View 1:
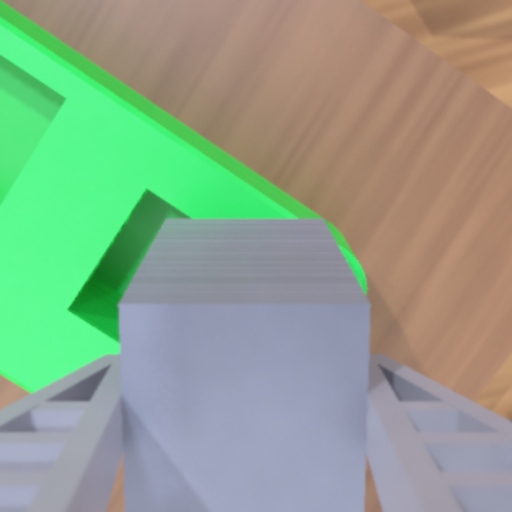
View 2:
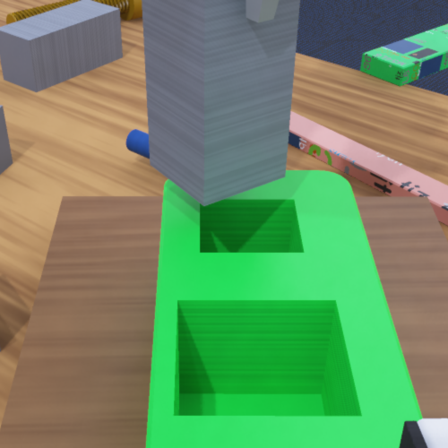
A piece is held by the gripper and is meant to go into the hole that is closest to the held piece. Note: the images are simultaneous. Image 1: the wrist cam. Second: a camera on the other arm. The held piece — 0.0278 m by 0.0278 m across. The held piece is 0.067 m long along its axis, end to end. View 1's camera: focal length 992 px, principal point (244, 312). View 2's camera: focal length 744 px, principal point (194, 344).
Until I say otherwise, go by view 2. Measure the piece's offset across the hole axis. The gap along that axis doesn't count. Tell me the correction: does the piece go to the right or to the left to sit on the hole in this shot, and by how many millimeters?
To the right, 10 millimeters
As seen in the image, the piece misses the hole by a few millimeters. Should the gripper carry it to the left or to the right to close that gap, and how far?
To the right, 10 mm
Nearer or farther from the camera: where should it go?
nearer
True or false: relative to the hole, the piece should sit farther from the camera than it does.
False
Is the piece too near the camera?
No
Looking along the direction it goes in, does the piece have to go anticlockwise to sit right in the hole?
No
